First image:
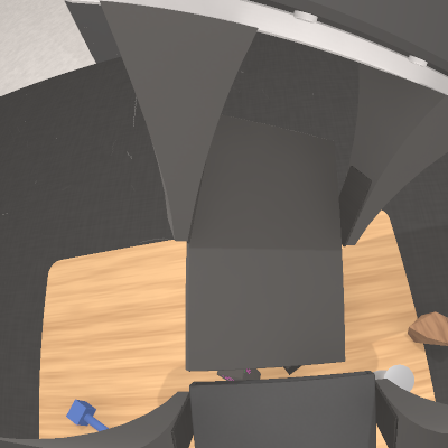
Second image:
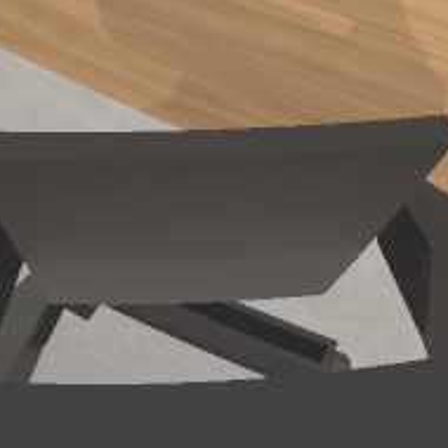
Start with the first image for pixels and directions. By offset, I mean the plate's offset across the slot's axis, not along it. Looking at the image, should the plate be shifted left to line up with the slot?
No

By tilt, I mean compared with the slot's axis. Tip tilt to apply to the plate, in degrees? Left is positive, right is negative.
-3°

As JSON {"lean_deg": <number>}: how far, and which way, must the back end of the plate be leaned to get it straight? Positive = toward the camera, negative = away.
{"lean_deg": 3}
